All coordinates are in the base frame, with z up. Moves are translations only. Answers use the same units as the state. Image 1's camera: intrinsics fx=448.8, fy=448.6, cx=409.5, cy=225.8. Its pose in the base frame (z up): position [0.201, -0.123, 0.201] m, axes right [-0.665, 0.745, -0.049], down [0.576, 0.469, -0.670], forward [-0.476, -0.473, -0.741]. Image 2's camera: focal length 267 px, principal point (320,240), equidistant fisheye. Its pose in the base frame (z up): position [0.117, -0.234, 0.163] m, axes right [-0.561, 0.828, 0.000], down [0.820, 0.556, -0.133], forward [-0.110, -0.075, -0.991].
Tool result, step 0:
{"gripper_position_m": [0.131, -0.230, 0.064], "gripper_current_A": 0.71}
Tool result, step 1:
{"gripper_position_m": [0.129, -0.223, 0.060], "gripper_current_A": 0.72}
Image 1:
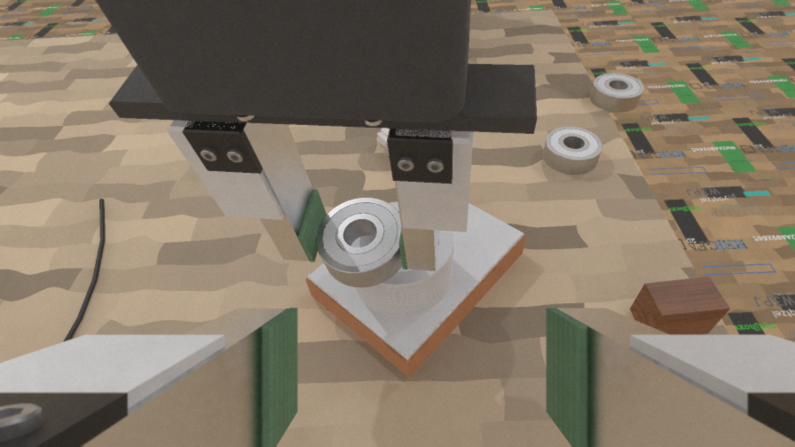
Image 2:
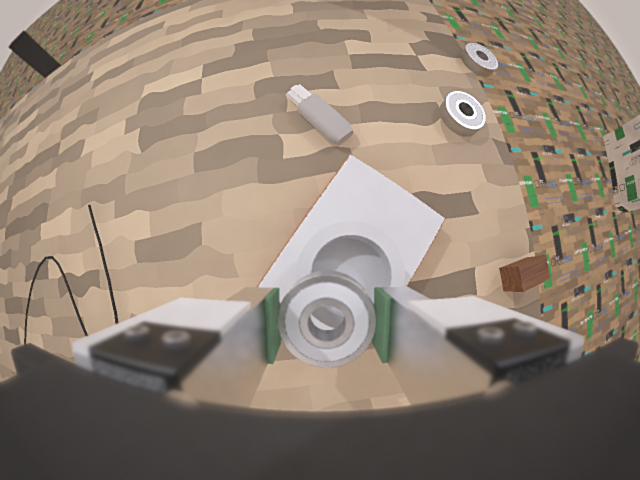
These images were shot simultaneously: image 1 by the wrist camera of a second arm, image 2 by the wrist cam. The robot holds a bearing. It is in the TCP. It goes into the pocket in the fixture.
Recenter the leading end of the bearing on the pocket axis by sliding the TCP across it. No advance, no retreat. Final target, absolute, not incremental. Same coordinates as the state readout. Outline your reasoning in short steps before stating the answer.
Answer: Now at [0.129, -0.223, 0.060]
Move by [-0.019, 0.001, 0.000]
x: 0.129 - 0.019 = 0.110
y: -0.223 + 0.001 = -0.222
z: 0.060 + 0.000 = 0.060
So: [0.110, -0.222, 0.060]

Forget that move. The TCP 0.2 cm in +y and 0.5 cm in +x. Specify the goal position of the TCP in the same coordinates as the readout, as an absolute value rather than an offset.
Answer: [0.134, -0.221, 0.060]
